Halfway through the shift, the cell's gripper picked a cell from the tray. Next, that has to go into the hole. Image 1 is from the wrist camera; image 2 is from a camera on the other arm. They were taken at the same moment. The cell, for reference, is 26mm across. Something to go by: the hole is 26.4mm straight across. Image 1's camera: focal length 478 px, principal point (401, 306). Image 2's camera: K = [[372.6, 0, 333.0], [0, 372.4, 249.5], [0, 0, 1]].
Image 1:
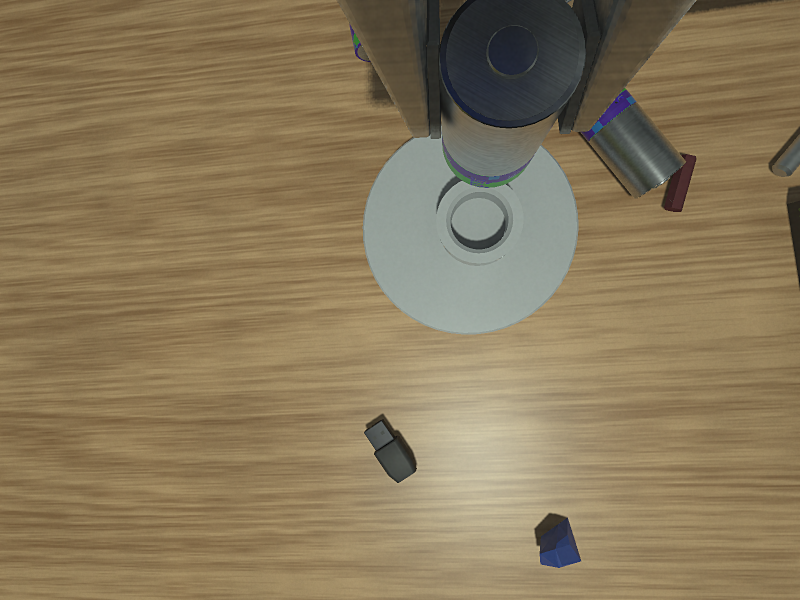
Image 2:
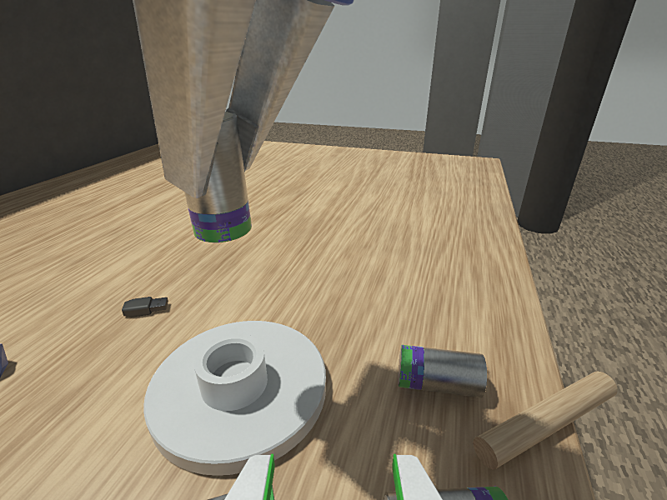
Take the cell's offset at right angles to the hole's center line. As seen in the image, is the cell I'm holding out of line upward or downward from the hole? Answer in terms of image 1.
upward
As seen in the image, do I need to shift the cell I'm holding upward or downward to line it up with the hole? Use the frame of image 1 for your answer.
downward
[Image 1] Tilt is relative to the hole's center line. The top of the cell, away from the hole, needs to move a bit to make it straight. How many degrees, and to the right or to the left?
1.7° to the left
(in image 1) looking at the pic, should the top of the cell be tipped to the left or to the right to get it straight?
left
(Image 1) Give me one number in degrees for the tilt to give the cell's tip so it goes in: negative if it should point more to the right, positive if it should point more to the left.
-1.7°
